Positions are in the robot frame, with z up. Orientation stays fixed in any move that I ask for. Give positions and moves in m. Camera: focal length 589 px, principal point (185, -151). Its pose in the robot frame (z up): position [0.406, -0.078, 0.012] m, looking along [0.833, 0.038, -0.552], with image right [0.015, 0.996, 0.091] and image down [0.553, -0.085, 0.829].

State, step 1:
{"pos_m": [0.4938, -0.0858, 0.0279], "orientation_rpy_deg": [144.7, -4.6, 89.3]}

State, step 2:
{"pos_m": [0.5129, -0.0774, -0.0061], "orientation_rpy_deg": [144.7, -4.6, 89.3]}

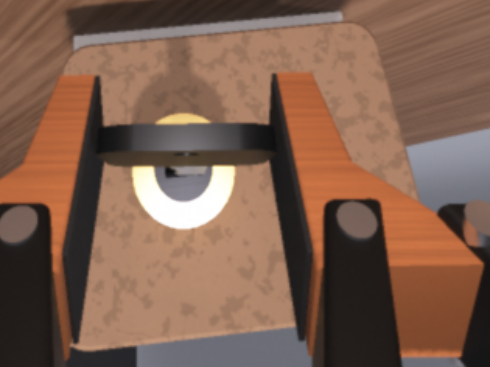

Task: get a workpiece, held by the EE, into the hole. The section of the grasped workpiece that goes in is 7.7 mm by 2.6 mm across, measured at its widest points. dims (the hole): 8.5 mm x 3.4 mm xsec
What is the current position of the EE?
[0.5129, -0.0774, -0.0061]
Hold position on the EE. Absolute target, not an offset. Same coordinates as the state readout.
[0.5129, -0.0774, -0.0061]
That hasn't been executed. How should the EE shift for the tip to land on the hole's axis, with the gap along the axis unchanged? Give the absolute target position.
[0.5129, -0.0782, -0.0063]
